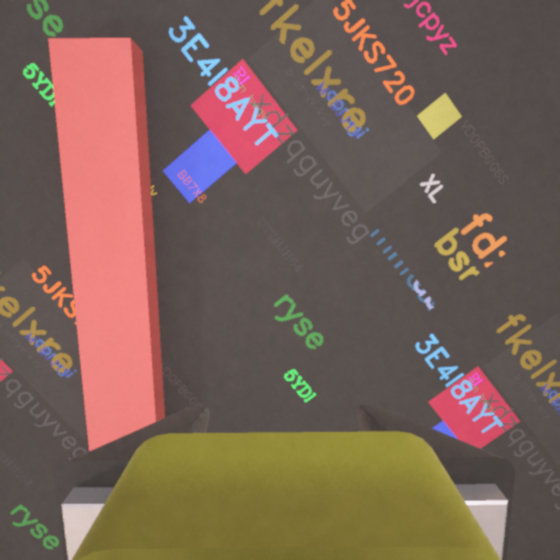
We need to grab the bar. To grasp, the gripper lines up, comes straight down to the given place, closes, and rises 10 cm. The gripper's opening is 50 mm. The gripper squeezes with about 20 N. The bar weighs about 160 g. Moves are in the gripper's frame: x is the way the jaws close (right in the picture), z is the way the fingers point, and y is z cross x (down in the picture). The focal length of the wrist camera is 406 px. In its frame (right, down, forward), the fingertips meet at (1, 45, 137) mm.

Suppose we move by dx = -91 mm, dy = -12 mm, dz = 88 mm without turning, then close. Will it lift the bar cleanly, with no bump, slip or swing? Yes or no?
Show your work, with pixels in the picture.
Open fingertips: (69, 313) and (160, 312)
Their height above the table: 14 mm
Way in: clear.
The fingers overlap it by 3 mm from their tips.
Width at the pads: 38 mm
Once gripped, the pads press on it head-on.
Weight: about 160 g
Center of mass: (118, 310), 2 mm horizontally from the middle of where it's gripped
The pads can hold that.
Answer: Yes

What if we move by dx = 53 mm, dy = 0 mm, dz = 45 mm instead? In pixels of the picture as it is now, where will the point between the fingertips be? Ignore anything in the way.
(402, 361)

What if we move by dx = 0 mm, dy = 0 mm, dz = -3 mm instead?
(283, 417)
